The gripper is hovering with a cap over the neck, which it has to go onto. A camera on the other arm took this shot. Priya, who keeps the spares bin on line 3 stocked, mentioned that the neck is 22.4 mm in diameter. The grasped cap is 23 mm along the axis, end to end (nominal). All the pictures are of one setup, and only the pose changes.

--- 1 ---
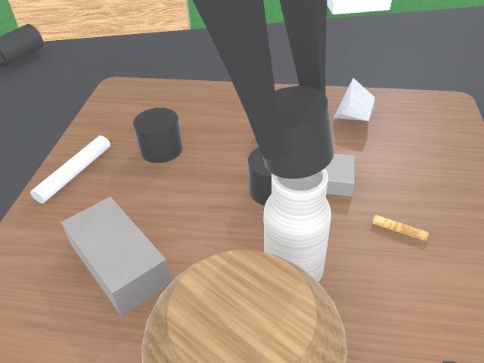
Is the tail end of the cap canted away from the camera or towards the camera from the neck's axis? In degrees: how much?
0°
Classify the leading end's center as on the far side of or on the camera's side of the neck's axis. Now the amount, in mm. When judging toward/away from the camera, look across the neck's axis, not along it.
2 mm to the far side
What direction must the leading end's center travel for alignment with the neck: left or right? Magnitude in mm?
1 mm right
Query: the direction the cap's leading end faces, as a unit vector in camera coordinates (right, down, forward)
[0.23, 0.73, 0.64]

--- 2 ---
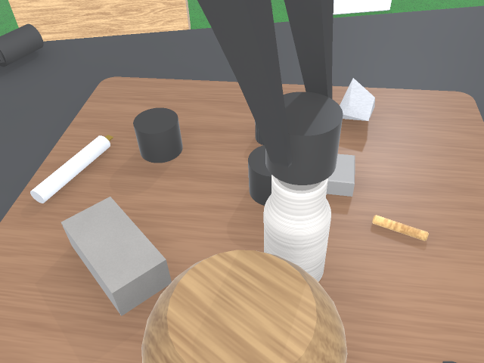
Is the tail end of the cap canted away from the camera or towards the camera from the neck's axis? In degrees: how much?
0°
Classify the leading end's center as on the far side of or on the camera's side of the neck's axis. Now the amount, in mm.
0 mm
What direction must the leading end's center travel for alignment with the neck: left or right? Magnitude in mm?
0 mm
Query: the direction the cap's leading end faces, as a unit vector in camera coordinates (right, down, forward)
[0.04, 0.73, 0.68]

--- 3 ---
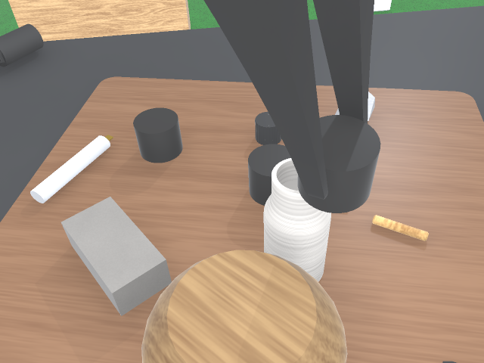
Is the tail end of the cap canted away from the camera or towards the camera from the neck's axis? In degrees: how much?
7° towards
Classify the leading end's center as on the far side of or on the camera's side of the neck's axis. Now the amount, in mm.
7 mm to the camera's side
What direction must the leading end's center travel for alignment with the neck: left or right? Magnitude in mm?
13 mm left
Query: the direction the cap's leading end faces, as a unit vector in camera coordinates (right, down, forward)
[0.07, 0.65, 0.76]

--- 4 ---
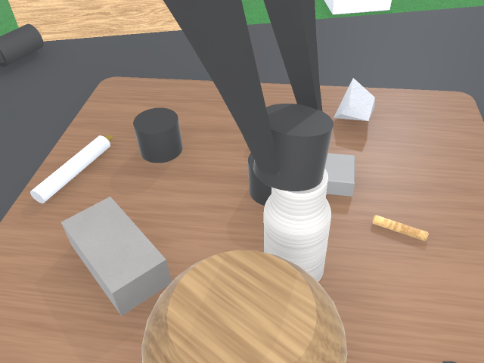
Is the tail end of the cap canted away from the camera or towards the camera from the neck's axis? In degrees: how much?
10° away
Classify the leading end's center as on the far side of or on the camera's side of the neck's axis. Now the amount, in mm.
2 mm to the camera's side
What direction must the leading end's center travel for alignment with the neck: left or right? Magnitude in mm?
5 mm right
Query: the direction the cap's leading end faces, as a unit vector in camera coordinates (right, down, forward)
[-0.07, 0.83, 0.55]

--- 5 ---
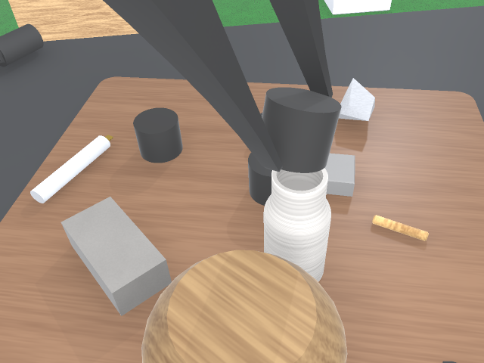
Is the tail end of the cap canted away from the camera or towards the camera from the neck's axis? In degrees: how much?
16° away
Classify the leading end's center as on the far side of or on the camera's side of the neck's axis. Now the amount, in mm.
1 mm to the camera's side
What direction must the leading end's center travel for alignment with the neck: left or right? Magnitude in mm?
4 mm right
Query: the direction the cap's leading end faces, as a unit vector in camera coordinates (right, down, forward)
[-0.15, 0.88, 0.46]

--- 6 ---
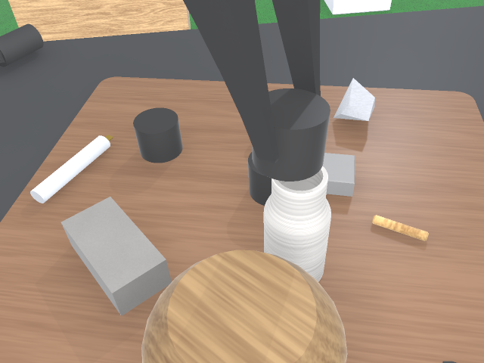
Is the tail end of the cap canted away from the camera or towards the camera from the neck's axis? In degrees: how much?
2° away
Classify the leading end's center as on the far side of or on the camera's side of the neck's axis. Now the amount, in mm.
1 mm to the camera's side
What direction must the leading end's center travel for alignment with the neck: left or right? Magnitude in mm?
5 mm right
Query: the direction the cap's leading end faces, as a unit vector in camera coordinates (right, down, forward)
[0.01, 0.76, 0.65]

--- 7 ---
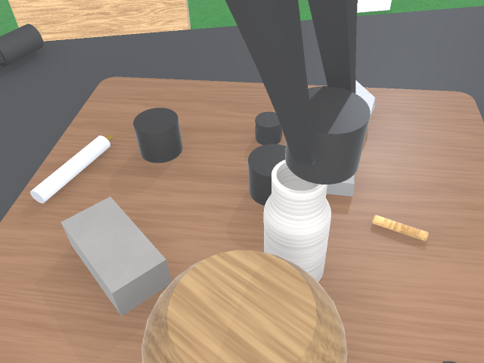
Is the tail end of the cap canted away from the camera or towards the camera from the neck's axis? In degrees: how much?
2° towards
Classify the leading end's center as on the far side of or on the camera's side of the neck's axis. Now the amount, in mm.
3 mm to the camera's side
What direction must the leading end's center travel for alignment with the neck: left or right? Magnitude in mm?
8 mm left
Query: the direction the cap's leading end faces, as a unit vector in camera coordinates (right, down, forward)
[0.01, 0.71, 0.70]

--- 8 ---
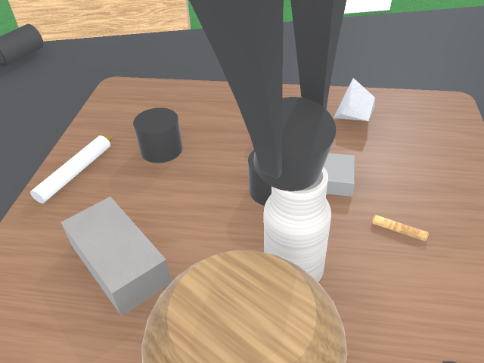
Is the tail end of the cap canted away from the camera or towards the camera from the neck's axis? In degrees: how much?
14° towards
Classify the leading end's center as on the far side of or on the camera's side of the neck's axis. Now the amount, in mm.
2 mm to the far side
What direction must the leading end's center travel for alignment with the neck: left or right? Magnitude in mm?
5 mm right
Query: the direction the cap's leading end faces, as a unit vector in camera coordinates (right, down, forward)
[-0.07, 0.54, 0.84]
